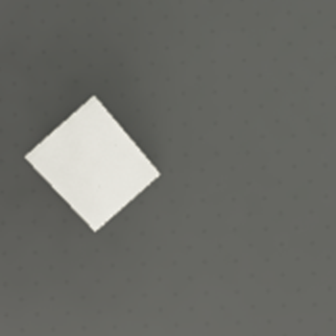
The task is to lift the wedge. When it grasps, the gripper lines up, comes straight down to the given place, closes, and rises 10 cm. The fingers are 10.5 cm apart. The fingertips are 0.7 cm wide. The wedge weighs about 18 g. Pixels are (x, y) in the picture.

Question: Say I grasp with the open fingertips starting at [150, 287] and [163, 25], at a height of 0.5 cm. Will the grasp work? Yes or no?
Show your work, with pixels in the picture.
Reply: Way in: clear.
The fingers overlap it by 0.3 cm from their tips.
They meet a corner or a slope.
That's too steep for friction to hold.
Answer: No
